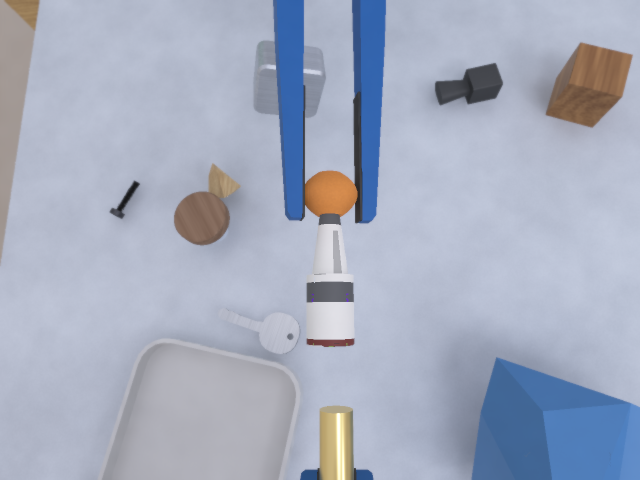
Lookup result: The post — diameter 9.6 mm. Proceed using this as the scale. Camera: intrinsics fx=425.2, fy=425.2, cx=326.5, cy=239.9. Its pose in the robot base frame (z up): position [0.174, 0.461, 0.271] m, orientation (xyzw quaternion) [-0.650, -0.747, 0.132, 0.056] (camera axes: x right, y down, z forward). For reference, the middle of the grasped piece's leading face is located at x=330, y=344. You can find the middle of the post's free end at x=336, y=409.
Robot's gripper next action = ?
Move the grasped piece 1.6 mm right and 7.1 mm towards the camera. Then guide it straight on.
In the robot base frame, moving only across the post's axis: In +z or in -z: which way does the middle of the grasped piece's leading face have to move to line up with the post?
+z
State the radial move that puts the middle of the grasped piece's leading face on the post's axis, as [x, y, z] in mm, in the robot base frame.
[0.5, 2.2, 6.9]
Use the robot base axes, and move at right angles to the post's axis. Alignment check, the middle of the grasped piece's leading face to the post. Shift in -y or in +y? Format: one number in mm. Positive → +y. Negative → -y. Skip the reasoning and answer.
2.2
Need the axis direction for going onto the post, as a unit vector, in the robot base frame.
[0.98, 0.14, -0.11]
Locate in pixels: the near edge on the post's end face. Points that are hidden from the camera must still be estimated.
x=336, y=413
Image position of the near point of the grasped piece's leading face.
x=330, y=346
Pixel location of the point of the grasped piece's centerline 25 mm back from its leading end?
x=329, y=263
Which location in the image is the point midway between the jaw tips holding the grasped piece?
x=330, y=220
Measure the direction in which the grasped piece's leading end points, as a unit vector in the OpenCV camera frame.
[0.00, 0.99, -0.16]
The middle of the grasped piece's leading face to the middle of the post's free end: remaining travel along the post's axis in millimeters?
17.3 mm
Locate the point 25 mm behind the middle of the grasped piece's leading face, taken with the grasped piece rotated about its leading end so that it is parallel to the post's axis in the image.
x=329, y=263
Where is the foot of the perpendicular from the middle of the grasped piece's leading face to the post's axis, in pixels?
x=335, y=346
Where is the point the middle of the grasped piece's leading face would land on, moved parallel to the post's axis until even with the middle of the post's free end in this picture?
x=330, y=403
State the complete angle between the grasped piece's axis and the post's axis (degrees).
0.0
